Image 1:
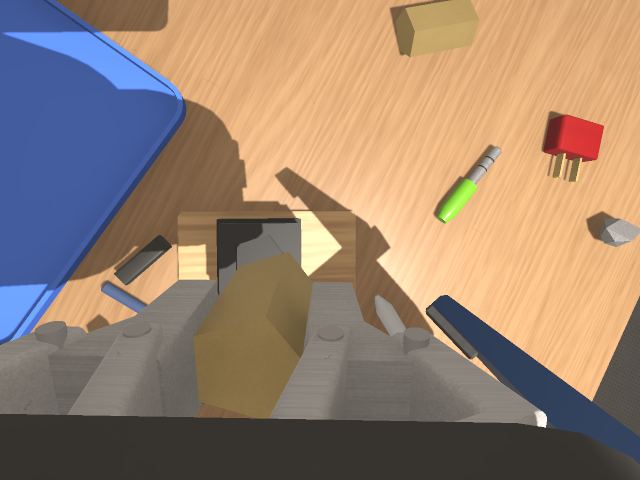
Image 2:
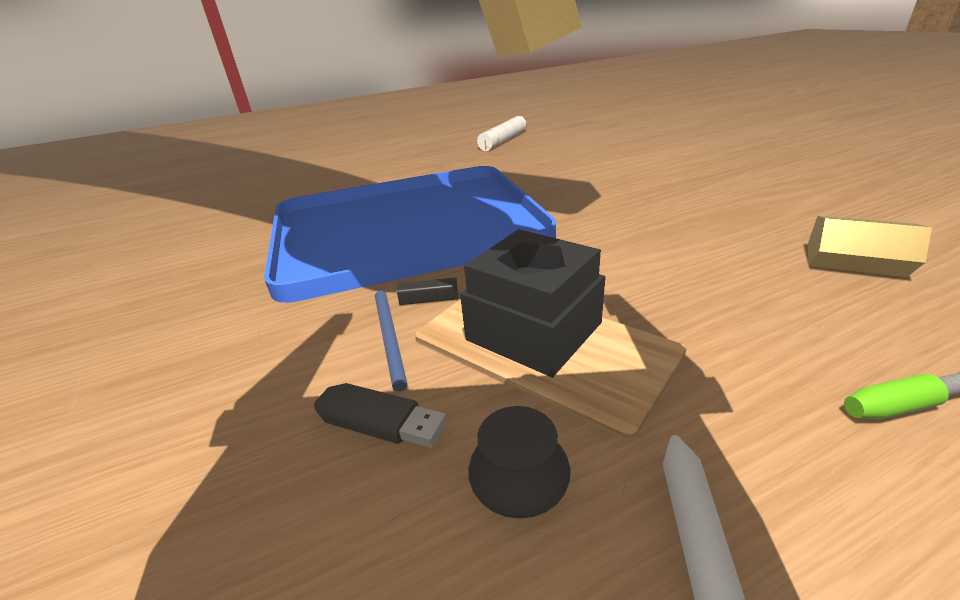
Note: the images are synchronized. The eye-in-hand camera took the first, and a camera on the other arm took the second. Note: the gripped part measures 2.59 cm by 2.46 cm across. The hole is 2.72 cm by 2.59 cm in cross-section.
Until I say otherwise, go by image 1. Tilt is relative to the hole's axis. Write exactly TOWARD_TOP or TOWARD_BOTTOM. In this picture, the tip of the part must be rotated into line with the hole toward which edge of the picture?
TOWARD_BOTTOM

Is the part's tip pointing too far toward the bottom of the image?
No

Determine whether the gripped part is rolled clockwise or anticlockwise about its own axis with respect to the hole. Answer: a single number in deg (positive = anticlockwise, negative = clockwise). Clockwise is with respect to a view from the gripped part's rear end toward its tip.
0

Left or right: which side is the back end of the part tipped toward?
Left

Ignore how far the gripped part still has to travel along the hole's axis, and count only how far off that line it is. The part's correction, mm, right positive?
-4.2 mm

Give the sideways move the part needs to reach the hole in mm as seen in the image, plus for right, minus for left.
-4.2 mm

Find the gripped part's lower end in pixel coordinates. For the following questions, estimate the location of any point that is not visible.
x=276, y=290

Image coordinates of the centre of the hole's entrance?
x=260, y=262

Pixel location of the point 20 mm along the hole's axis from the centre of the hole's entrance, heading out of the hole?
x=260, y=267

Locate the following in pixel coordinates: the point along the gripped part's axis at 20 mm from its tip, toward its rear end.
x=264, y=323

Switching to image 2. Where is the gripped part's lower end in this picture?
x=540, y=38

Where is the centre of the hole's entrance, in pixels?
x=532, y=257

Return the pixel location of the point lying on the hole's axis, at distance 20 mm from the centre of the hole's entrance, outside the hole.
x=532, y=209

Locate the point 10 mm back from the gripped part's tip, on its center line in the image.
x=530, y=1

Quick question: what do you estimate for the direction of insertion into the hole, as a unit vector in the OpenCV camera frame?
[0.07, 0.83, 0.55]

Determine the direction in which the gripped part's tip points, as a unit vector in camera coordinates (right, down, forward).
[0.36, 0.74, 0.57]

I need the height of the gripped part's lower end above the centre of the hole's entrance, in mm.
74.6

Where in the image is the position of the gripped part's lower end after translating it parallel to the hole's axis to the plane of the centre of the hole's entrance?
x=542, y=260

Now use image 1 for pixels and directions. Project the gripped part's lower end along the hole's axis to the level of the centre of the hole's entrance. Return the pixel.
x=268, y=261

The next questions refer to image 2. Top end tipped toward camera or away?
toward

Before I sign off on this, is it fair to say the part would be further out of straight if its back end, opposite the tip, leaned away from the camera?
No
